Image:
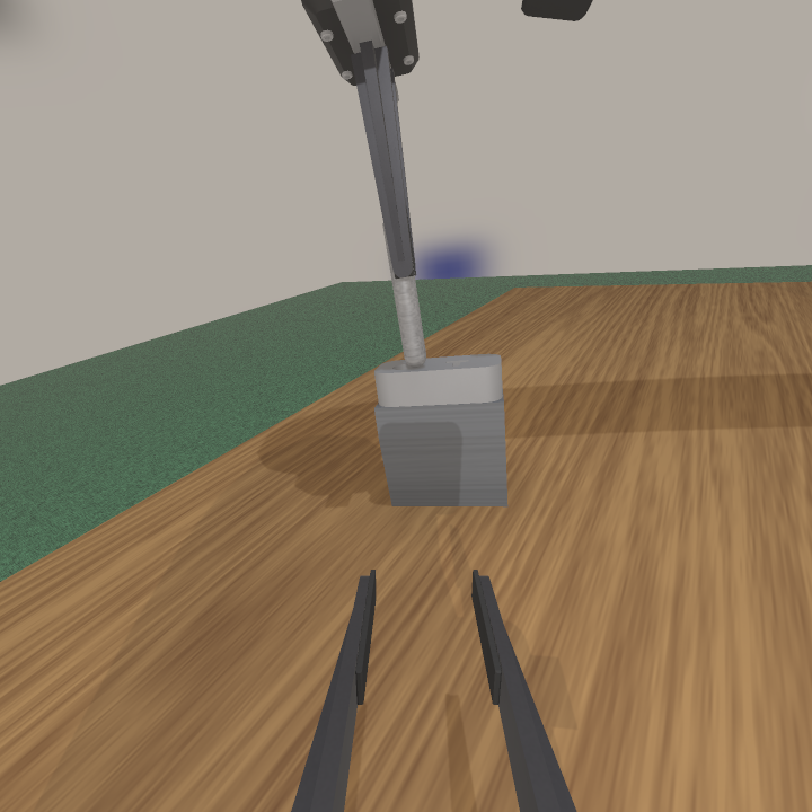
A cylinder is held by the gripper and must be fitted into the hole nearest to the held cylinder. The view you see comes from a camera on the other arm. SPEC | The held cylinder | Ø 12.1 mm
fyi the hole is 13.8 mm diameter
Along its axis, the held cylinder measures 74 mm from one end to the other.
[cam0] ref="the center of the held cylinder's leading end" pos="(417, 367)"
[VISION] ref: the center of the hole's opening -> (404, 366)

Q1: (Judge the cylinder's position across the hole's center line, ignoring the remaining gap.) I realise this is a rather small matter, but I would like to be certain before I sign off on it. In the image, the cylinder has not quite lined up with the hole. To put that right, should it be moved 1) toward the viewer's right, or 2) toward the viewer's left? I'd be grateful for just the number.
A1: 2

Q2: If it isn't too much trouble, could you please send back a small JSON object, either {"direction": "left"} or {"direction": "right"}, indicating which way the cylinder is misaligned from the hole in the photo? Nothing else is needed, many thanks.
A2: {"direction": "right"}

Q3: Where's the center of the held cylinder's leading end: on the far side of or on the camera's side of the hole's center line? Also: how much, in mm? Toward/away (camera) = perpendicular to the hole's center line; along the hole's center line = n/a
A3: Hard to tell from this view: somewhere between 9 mm to the camera's side and 3 mm to the far side. I'd look again from closer, or from another side.

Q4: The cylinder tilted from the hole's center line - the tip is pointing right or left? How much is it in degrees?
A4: right, 3 degrees

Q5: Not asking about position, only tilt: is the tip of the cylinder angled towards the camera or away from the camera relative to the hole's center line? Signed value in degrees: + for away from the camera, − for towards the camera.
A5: -1
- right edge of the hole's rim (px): (416, 365)
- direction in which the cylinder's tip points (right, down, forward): [0.16, 0.94, 0.30]
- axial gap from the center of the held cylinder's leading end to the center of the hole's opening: 0 mm
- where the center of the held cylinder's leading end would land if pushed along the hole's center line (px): (417, 367)
